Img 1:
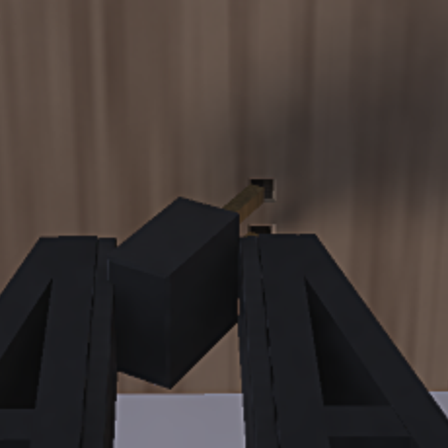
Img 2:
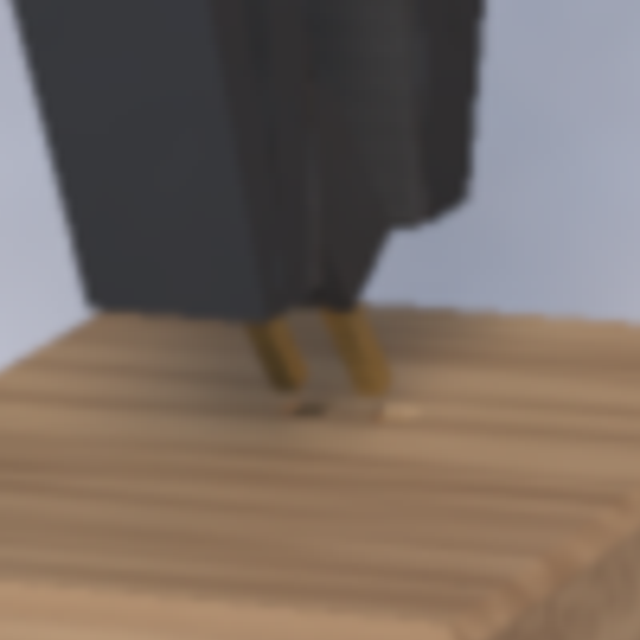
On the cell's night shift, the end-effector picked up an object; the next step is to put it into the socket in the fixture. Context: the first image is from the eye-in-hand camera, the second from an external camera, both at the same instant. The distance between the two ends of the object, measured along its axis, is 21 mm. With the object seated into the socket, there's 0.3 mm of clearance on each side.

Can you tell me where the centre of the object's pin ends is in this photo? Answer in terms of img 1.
(256, 217)
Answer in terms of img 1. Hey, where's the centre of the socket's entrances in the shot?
(261, 213)
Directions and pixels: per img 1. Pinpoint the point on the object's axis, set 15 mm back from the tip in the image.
(175, 290)
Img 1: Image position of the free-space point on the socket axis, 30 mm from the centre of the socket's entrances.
(283, 412)
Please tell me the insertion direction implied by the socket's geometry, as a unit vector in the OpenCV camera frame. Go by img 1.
[0.00, -0.43, 0.90]
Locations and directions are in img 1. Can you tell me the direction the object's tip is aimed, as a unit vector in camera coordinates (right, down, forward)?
[0.51, -0.35, 0.79]
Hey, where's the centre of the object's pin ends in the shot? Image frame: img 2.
(333, 384)
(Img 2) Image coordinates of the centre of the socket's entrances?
(350, 410)
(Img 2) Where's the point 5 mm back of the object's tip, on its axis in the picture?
(304, 320)
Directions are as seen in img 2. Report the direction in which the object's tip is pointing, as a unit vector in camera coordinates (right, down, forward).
[0.29, 0.73, 0.61]
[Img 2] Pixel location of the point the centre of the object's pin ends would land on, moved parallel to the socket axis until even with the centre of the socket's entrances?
(335, 413)
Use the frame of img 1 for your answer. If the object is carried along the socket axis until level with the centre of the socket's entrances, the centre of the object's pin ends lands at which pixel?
(255, 208)
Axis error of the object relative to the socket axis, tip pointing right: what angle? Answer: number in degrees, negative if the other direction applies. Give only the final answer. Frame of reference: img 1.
30
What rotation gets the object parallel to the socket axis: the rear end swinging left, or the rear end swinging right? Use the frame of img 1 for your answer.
right
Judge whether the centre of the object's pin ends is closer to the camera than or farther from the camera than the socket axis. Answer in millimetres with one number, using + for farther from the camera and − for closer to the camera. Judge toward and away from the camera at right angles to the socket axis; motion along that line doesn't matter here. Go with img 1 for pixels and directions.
-0.7
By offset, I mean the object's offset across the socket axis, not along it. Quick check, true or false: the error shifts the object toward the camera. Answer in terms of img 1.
True
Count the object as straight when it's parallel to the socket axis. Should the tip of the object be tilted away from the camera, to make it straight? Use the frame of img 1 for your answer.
No
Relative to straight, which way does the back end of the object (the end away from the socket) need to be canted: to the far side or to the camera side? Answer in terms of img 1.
Far side
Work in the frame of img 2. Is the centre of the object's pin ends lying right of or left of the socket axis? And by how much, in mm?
0.8 mm left
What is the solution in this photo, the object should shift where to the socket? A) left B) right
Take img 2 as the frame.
B
